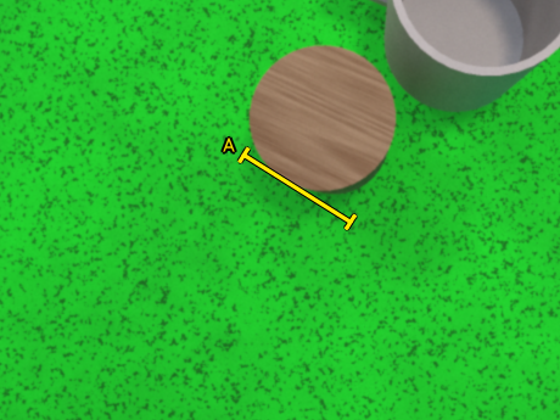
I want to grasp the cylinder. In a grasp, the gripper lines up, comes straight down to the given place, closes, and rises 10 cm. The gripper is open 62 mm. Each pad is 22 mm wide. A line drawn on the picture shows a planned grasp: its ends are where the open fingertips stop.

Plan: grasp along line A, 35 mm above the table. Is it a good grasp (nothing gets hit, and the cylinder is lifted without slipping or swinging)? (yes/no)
no
